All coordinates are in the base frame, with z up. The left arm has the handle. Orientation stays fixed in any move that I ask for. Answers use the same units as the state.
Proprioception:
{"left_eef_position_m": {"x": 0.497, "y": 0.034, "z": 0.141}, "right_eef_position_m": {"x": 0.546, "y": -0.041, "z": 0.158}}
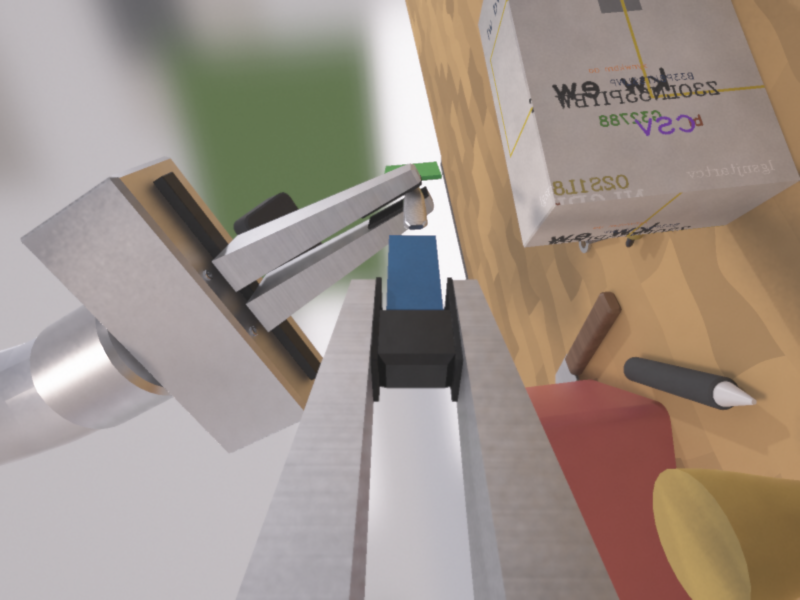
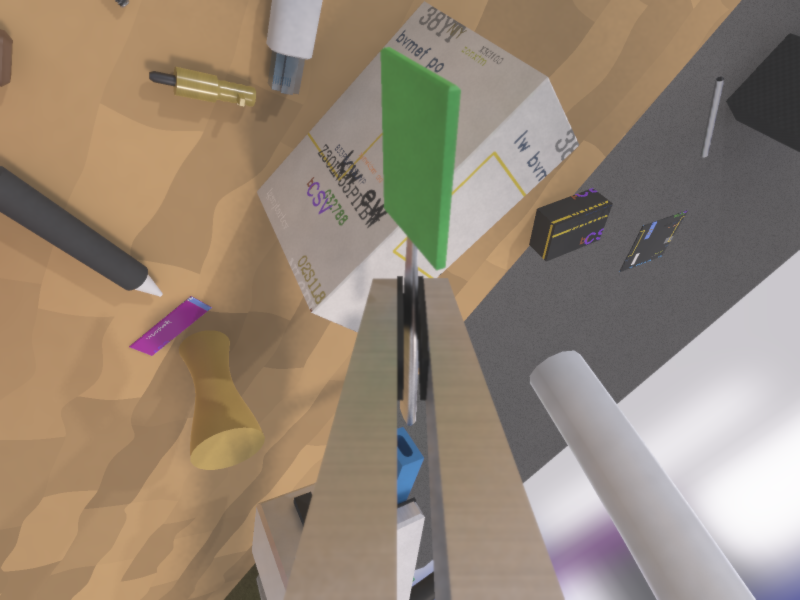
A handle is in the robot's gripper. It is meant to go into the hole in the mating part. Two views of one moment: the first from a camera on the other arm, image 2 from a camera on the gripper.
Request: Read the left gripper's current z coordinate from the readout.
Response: 0.141
